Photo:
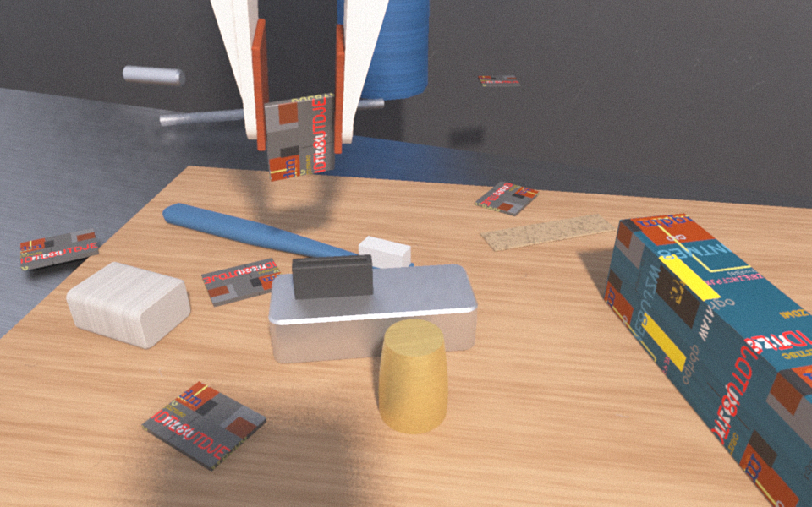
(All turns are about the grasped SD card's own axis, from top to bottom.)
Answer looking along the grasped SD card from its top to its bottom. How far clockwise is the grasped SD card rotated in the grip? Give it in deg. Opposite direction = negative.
-19.0
